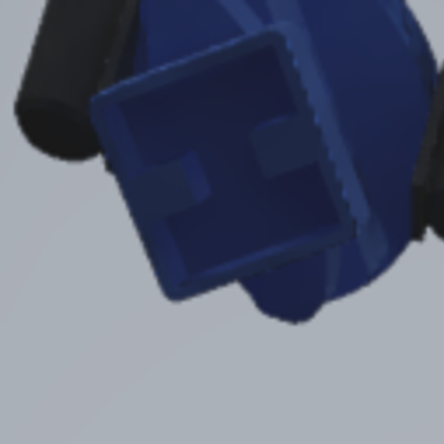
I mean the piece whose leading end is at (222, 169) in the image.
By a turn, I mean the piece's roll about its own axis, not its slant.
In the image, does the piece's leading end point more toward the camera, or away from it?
toward
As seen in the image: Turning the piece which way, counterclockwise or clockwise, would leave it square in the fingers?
clockwise
